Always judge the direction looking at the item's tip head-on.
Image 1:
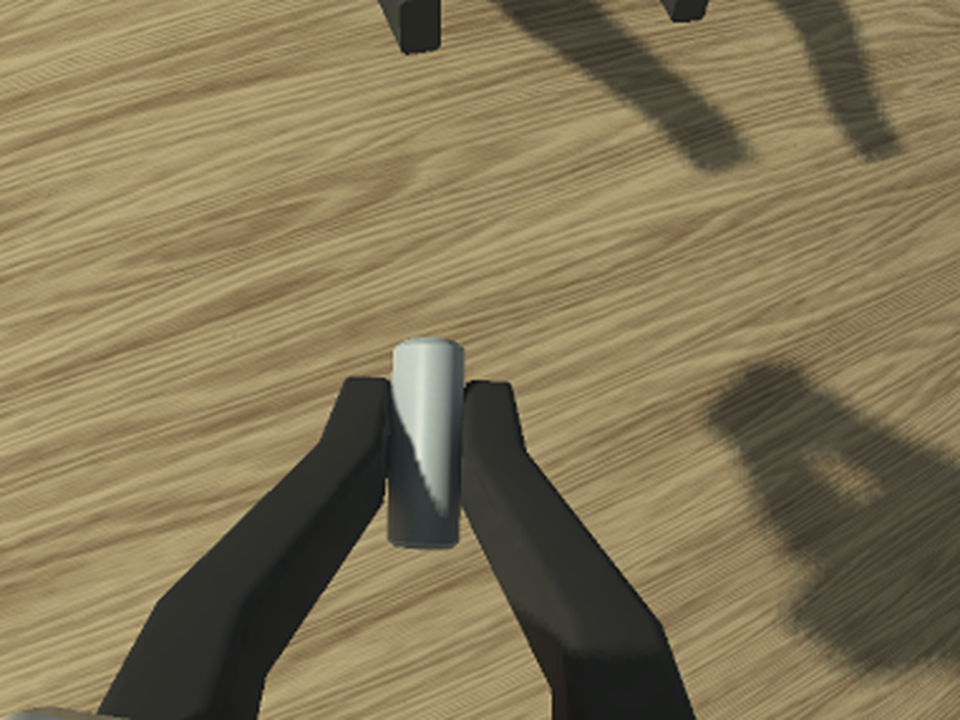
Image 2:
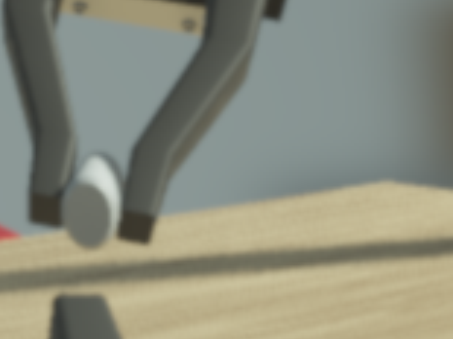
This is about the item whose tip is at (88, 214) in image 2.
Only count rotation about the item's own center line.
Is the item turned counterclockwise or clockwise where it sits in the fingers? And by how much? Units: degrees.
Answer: counterclockwise, 16°
